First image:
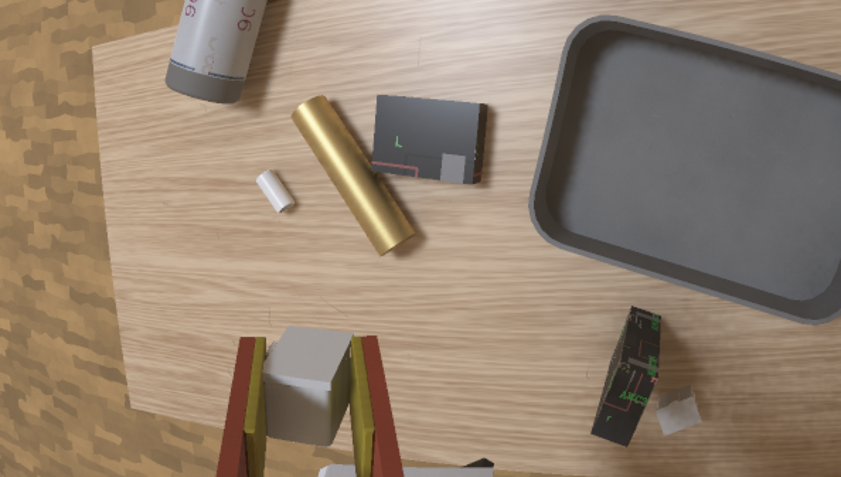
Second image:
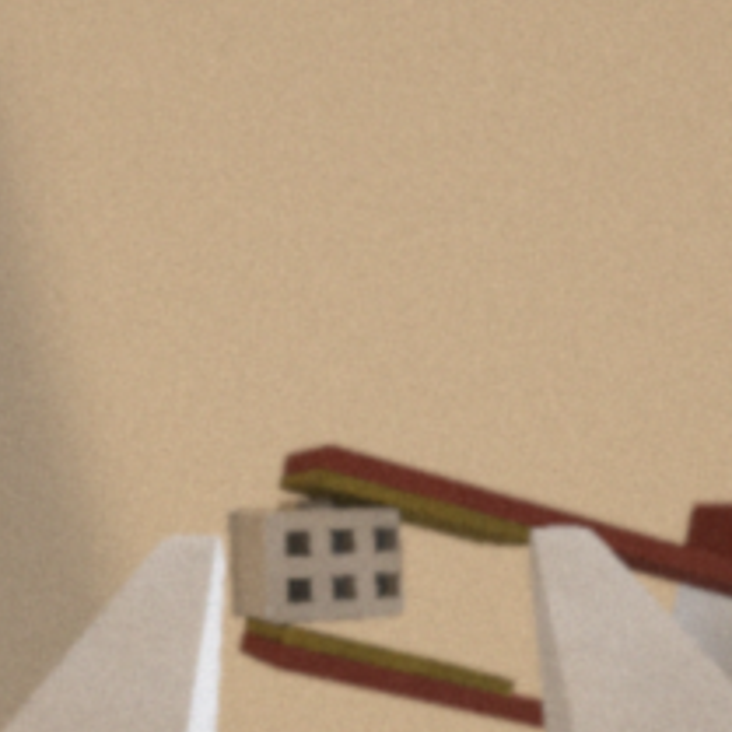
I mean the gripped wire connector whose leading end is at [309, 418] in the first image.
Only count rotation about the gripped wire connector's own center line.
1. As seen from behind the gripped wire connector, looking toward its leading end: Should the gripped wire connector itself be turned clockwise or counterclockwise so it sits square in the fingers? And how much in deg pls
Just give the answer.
counterclockwise, 17 deg
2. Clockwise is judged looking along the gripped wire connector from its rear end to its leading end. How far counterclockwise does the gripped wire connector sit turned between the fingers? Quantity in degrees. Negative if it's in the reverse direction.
-17
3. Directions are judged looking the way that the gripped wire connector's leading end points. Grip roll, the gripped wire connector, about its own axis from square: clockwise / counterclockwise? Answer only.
clockwise
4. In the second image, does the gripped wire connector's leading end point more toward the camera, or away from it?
toward
